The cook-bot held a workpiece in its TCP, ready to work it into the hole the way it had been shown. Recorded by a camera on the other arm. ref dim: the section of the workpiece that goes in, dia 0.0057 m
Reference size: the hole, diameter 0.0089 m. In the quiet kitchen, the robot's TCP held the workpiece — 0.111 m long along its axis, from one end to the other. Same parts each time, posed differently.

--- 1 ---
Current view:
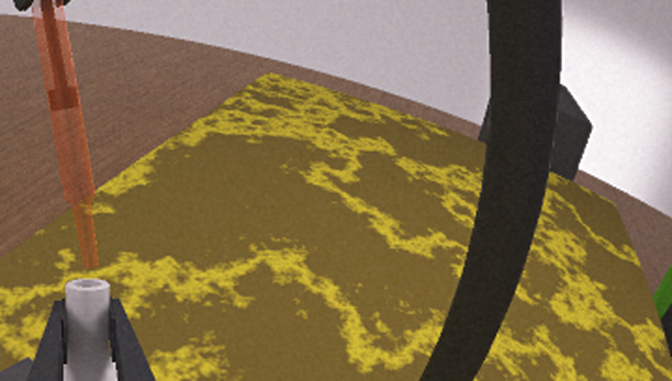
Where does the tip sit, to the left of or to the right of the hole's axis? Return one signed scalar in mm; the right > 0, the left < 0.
1.2
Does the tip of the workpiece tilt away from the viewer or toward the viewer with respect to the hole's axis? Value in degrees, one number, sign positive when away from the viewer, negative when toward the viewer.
4
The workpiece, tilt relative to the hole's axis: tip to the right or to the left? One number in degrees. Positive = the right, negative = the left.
8
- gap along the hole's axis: 5.1 mm

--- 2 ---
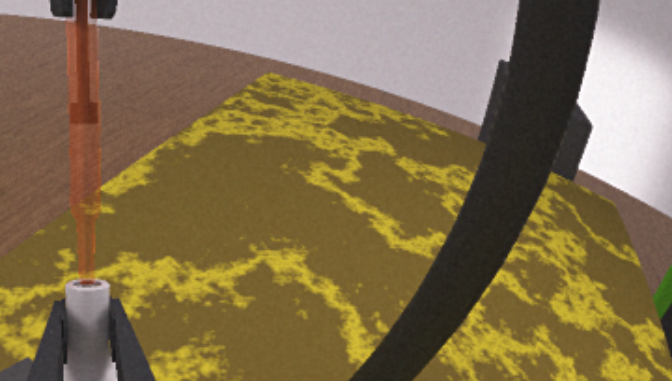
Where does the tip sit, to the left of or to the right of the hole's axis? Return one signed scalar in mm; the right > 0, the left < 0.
-0.3
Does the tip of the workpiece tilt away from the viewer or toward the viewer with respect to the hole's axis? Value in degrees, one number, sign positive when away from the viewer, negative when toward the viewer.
0
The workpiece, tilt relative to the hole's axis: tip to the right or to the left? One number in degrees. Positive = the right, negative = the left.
0
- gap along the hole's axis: 0.2 mm
